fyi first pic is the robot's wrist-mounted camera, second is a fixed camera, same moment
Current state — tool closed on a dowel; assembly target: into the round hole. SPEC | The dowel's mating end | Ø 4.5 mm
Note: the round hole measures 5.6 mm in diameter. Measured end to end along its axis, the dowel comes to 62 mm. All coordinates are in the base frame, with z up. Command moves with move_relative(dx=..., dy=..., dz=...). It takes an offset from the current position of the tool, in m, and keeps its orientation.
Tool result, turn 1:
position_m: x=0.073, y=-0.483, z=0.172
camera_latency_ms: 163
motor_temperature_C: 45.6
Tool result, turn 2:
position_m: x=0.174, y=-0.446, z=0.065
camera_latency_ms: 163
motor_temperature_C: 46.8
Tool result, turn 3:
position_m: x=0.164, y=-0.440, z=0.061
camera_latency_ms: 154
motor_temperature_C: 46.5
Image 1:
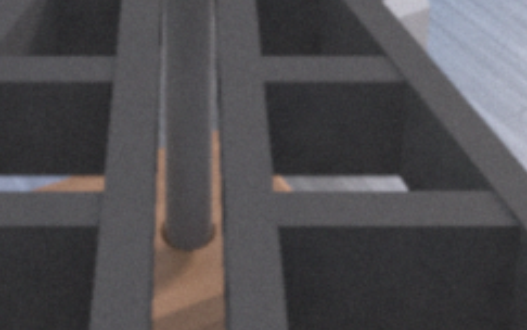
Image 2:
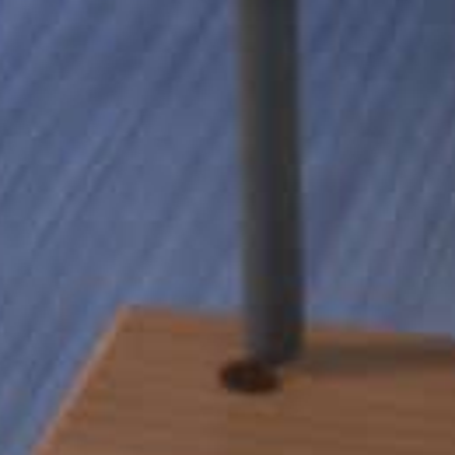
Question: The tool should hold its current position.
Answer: move_relative(dx=0.000, dy=0.000, dz=0.000)
